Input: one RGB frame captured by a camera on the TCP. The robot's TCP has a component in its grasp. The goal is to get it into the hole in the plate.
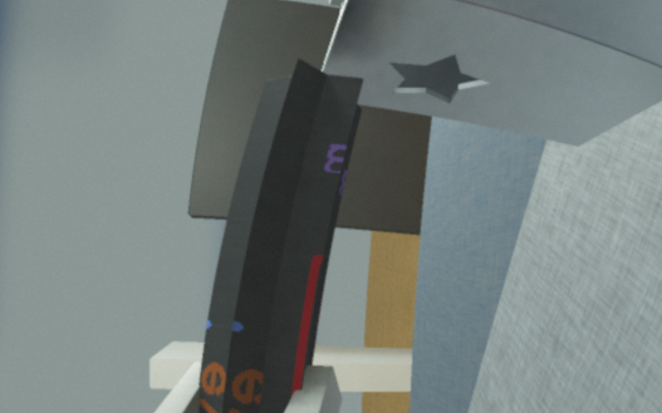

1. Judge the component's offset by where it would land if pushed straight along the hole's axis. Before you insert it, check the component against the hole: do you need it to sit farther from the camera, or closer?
Farther
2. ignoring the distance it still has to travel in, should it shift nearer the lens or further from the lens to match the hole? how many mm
further from the lens, 5.6 mm
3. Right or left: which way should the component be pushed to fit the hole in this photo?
It should be pushed to the right.
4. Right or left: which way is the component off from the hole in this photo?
It's off to the left.
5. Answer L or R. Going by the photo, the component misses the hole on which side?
L
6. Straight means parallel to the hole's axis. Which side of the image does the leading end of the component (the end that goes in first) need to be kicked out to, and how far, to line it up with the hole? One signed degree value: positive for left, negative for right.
7°
